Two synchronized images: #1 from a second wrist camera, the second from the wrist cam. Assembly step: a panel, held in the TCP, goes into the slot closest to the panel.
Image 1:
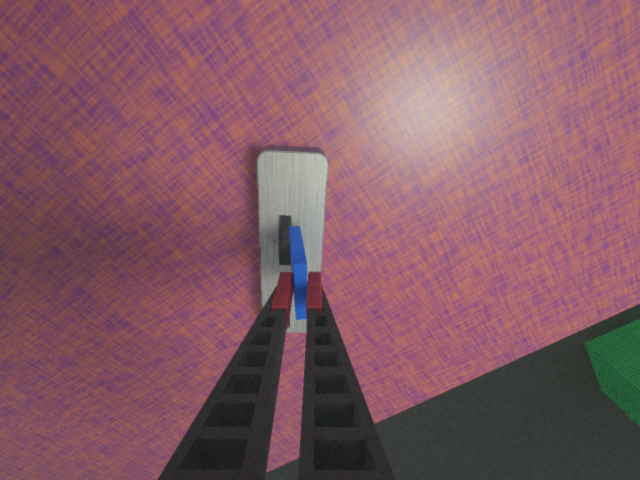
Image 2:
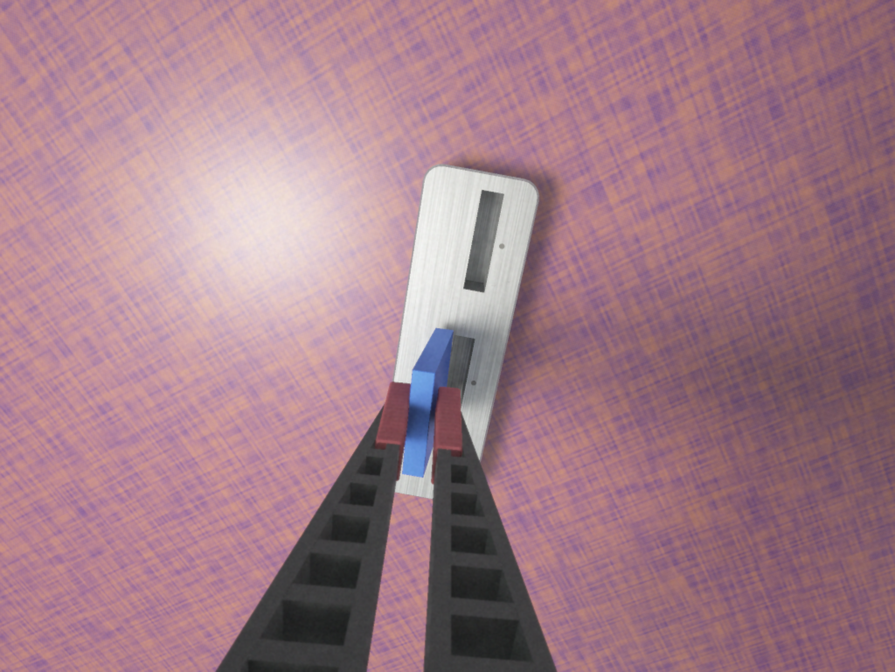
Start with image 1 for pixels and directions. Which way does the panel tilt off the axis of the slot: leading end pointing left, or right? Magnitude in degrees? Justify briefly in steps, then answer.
Leading end at (295, 250)
30 mm back along its center line: (299, 276)
If it were straight, that would be at (294, 276)
The difference has a component of 4.2 px right
At about 1.82 px/mm, that's 4.2 / 1.82 = 2.3 mm
Its rear end leans asin(2.3 / 30) = 4° that way, so its leading end points left
So: Left, 4°
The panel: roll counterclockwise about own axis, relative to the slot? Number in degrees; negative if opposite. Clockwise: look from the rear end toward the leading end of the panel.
+4
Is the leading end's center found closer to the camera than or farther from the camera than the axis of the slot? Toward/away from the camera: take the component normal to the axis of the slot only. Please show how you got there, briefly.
Image 1: leading end at (295, 250), slot at (284, 241)
Image 2: leading end at (439, 372), slot at (456, 379)
Let g be the gap along the axis, d the offset away from image 1's camera, and s the offset to the right in image 1
s ≈ 7.2 mm
In image 1 it looks 5.5 mm out along the axis: 0.44 g + 0.9 d - 0.04 s = 5.5
In image 2 it looks -2.2 mm out along the axis: 0.38 g - 0.92 d - 0.12 s = -2.2
Solving: g = 5.5 mm, d = 3.7 mm
So: Farther
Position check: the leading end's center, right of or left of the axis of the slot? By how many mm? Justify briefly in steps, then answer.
Leading end at (295, 250), slot at (284, 241)
Gap along the axis ≈ 5.5 mm
Pushed straight in, it lands at (295, 247)
Its miss has a component of 11.1 px right
Scale that way ≈ 1.54 px/mm
Offset = 11.1 / 1.54 = 7.2 mm
So: Right, 7.2 mm
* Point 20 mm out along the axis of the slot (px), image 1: (283, 256)
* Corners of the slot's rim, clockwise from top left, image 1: (278, 215), (291, 215), (290, 265), (278, 265)
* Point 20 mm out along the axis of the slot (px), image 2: (454, 401)
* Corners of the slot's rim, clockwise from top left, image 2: (454, 334), (475, 338), (458, 422), (438, 418)
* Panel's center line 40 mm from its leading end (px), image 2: (421, 417)
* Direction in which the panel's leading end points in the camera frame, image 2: [0.13, -0.28, 0.95]
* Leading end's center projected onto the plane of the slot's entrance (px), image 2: (440, 367)
